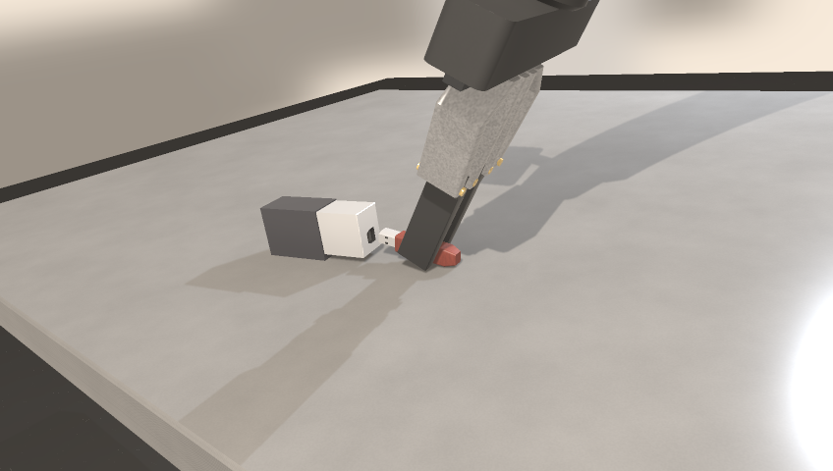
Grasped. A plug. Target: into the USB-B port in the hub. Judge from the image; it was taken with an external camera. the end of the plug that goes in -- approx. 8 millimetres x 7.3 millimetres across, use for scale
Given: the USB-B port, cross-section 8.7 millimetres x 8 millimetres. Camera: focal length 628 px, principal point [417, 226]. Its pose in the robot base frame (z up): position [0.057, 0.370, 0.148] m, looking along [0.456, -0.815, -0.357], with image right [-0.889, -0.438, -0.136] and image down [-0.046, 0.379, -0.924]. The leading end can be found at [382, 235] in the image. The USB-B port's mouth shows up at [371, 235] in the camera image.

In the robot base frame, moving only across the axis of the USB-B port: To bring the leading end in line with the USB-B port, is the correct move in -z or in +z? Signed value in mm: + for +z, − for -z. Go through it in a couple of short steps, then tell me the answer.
Move down in the image ≈ 0.5 mm, along [0.02, 0.43, -0.90]
Move away from the camera ≈ -1.4 mm, along [-0.03, -0.90, -0.43]
z: 0.5 × -0.9 + -1.4 × -0.43 = 0.2 mm
=> 0.2

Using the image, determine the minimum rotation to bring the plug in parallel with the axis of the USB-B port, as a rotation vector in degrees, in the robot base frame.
[0, 10, 4]

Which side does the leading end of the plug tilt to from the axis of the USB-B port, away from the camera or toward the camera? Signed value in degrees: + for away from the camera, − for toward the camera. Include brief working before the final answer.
Leading end at [382, 235]
50 mm back along its center line: [456, 258]
If it were straight, that would be at [458, 241]
The difference has a component of 0.5 px away from the camera
At about 0.78 px/mm, that's 0.5 / 0.78 = 0.6 mm
Its rear end leans asin(0.6 / 50) = 1° that way, so its leading end points toward the camera
=> -1

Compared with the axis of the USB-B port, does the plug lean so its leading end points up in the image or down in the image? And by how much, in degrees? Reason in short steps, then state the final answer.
Leading end at [382, 235]
50 mm back along its center line: [456, 258]
If it were straight, that would be at [458, 241]
The difference has a component of 16.3 px down in the image
At about 1.82 px/mm, that's 16.3 / 1.82 = 9.0 mm
Its rear end leans asin(9.0 / 50) = 10° that way, so its leading end points up in the image
=> up, 10 degrees

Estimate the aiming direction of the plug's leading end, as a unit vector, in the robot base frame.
[0.98, -0.10, 0.17]

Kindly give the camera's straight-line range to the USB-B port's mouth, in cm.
37.2 cm

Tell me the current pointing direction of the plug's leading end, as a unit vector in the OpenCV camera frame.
[-0.85, -0.24, 0.47]

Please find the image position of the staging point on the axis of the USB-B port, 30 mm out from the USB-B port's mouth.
[415, 239]

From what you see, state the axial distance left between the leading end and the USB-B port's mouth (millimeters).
6.6 mm

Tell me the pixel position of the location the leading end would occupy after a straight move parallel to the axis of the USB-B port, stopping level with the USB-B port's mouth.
[372, 235]

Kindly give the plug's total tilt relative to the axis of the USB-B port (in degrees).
10 degrees
